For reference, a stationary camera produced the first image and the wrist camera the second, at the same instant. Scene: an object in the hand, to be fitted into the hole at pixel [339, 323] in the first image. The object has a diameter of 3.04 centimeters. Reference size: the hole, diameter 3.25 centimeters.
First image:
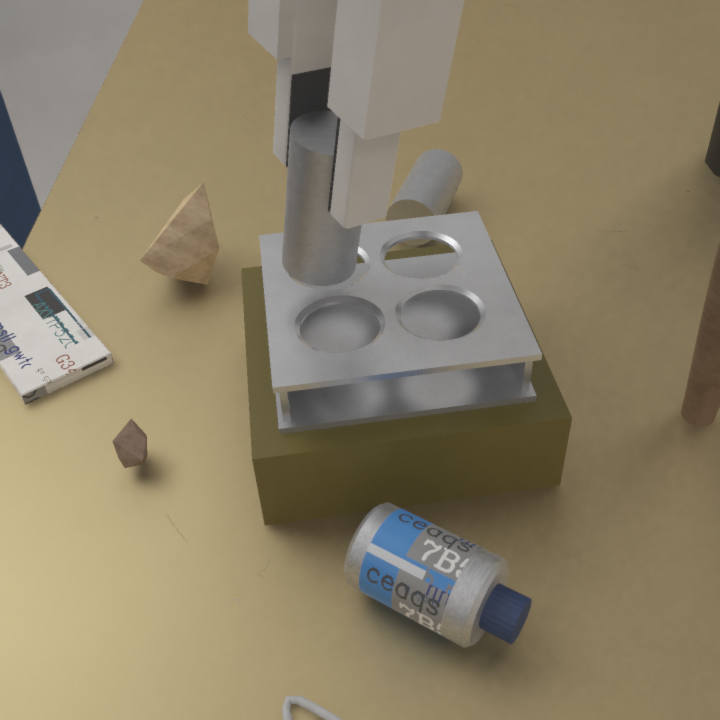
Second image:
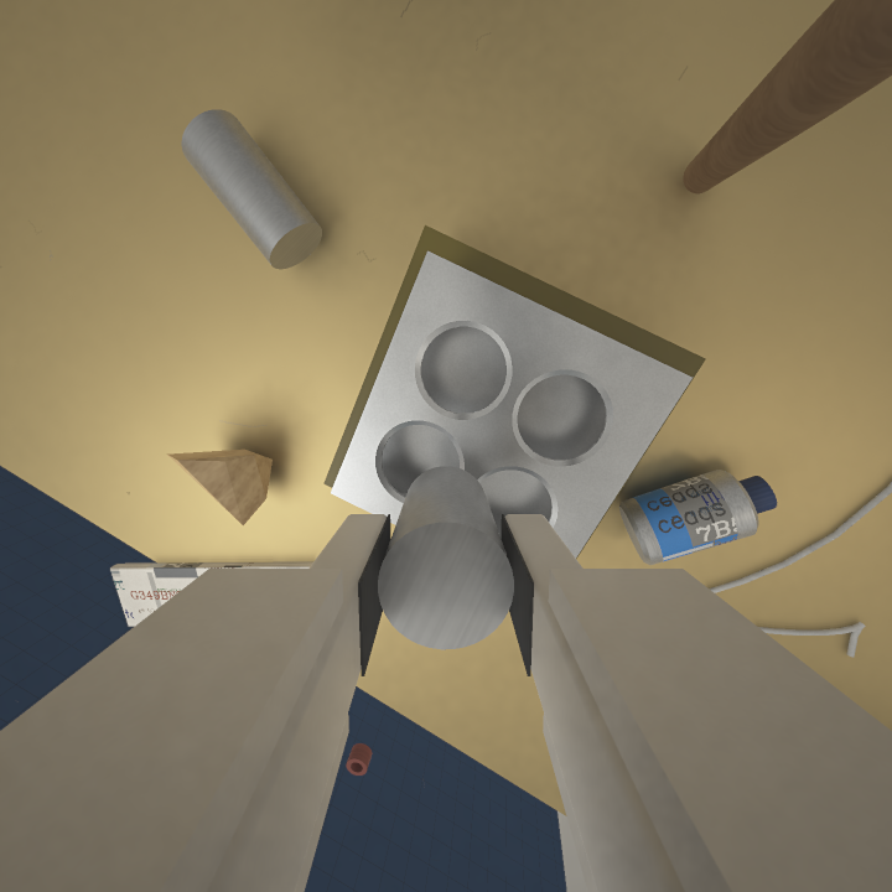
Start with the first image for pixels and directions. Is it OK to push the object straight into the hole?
Not yet. Tilt the object's tail end 9 degrees left and 4 degrees away from the camera, pivoting on its tip. Shift the object 6.3 mm right and 24.3 mm towards the camera. Then guide it straight in.
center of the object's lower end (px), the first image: (319, 261)
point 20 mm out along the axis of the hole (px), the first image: (336, 283)
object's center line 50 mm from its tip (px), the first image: (329, 156)
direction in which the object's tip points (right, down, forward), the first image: [-0.11, 0.70, 0.71]
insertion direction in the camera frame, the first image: [0.04, 0.74, 0.67]
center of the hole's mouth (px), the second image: (511, 509)
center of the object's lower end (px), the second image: (445, 506)
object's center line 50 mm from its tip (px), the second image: (445, 567)
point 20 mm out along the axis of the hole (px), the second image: (512, 532)
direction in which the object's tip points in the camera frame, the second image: [0.00, -0.15, 0.99]
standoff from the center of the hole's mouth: 13.6 mm
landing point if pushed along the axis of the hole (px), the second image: (450, 492)
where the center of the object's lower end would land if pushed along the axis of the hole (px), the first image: (321, 288)
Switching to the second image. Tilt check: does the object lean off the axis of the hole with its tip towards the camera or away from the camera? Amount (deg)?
away, 7 degrees
